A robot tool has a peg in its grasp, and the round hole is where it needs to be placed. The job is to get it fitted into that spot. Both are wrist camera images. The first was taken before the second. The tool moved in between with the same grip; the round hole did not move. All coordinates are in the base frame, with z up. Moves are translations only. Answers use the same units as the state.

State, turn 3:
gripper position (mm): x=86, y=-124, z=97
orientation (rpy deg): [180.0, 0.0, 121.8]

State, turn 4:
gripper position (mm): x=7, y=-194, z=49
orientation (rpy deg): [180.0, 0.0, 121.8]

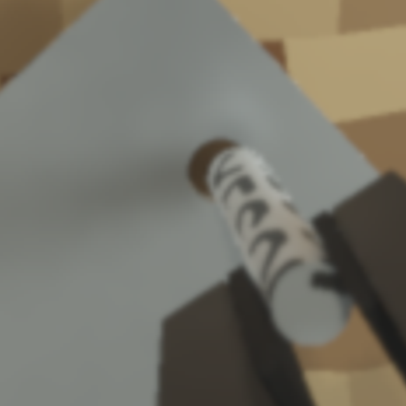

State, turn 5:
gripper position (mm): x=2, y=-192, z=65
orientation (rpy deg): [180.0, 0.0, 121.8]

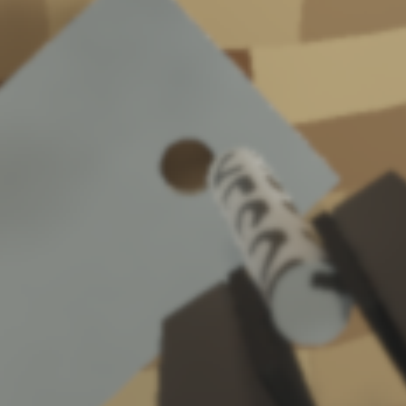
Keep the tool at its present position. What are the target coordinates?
x=2, y=-192, z=65
